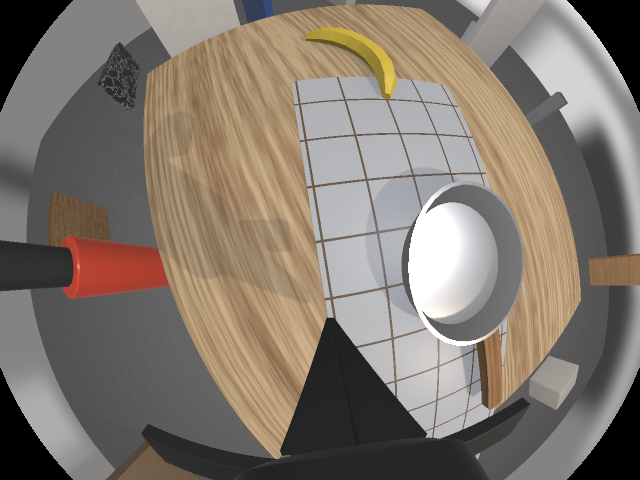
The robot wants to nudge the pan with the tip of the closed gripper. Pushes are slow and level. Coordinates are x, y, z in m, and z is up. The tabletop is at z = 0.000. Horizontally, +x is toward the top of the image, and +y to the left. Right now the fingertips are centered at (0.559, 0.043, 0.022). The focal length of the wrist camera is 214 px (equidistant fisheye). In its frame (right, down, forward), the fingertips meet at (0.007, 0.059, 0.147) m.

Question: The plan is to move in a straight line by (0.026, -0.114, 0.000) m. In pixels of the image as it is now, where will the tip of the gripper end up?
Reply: (462, 279)

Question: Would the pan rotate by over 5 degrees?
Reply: No

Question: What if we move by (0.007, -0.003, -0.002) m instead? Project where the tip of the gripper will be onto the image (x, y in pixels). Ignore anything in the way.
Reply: (334, 311)

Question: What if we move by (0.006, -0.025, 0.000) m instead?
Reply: (364, 312)
